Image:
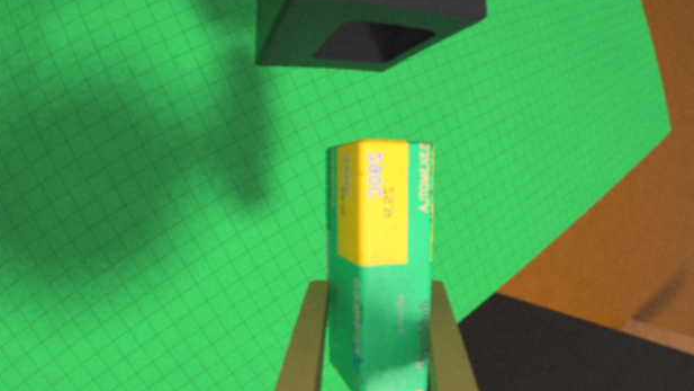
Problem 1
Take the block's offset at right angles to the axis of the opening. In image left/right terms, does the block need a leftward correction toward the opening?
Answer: Yes
